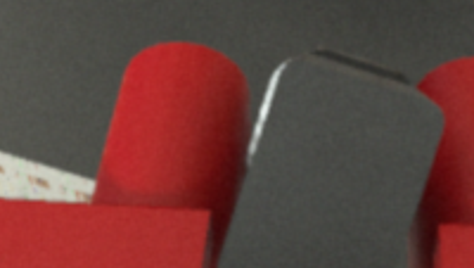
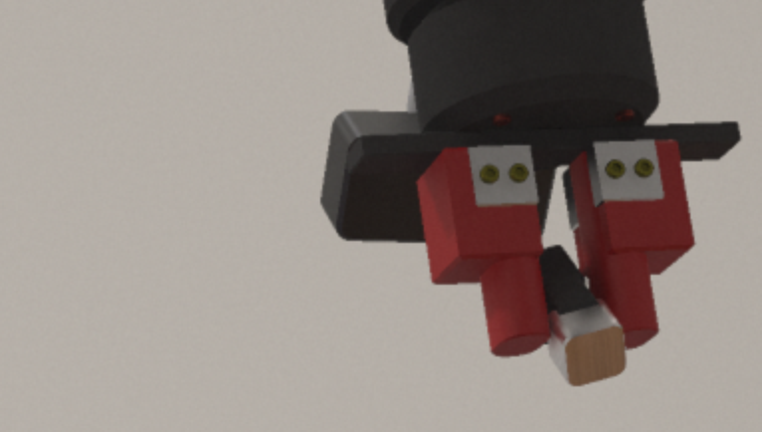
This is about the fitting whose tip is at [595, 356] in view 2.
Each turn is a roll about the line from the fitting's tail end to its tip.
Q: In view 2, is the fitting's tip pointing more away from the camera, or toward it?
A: toward
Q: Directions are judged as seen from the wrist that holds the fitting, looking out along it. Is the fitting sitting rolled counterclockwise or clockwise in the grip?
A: clockwise
